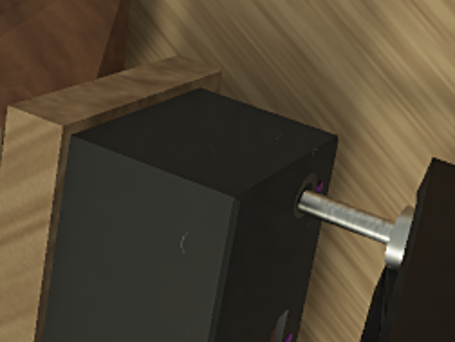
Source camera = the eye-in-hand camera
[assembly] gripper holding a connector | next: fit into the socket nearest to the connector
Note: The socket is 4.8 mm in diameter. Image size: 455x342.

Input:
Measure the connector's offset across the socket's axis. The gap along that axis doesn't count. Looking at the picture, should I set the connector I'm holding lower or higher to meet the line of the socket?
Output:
higher
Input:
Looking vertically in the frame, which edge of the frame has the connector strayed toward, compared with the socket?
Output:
The bottom edge
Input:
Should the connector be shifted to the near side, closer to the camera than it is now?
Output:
No
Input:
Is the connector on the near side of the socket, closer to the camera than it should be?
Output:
Yes
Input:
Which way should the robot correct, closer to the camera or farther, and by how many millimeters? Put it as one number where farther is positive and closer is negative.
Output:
+6 mm
